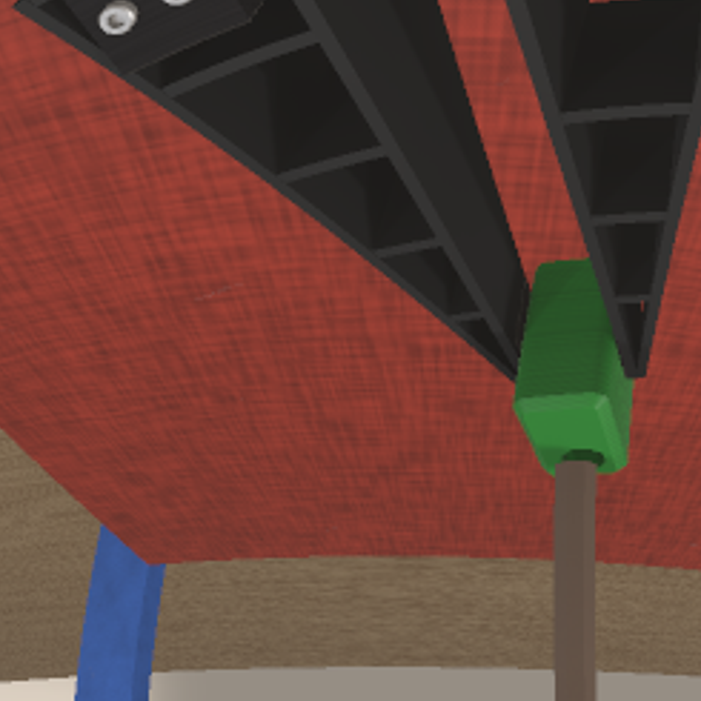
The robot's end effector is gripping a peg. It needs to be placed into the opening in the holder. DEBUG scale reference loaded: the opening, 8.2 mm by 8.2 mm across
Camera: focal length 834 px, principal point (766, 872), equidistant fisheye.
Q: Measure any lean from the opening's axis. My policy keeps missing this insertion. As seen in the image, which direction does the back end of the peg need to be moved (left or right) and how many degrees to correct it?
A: Left, 4 degrees

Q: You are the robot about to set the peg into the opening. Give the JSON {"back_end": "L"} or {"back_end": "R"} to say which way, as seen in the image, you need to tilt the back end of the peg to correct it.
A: {"back_end": "L"}

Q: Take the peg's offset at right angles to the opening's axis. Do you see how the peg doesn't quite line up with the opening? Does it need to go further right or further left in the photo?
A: It needs to go further right.

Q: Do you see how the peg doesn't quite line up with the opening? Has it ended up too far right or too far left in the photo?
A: It's ended up too far left.

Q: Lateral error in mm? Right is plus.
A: -1 mm

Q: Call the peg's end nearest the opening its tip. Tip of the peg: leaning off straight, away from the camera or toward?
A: Toward
